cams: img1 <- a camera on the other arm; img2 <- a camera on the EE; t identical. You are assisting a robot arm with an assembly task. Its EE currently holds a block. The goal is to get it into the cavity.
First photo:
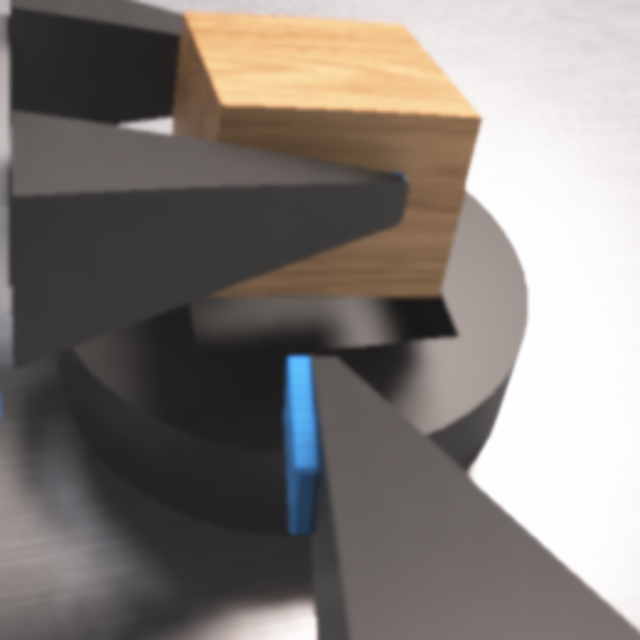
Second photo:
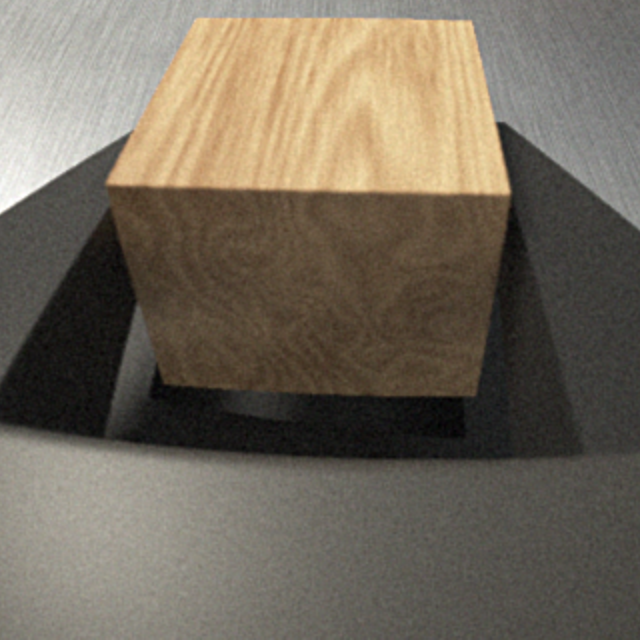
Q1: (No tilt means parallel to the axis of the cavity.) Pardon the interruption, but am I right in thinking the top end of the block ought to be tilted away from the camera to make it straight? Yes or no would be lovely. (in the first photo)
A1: No
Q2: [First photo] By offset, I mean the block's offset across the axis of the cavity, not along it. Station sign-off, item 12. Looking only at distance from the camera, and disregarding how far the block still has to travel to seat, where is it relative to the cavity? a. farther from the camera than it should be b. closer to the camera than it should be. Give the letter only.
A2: b
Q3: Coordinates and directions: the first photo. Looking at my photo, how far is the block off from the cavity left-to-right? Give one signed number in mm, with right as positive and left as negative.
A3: -2.8 mm
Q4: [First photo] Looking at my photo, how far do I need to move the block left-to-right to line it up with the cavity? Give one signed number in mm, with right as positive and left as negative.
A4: +2.8 mm
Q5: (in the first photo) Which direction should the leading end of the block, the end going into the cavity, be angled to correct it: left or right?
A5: right
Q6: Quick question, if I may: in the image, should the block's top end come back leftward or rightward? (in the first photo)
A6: It should come back 3° leftward.
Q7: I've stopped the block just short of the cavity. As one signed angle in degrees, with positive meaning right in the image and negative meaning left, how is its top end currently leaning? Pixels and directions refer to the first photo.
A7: 3°
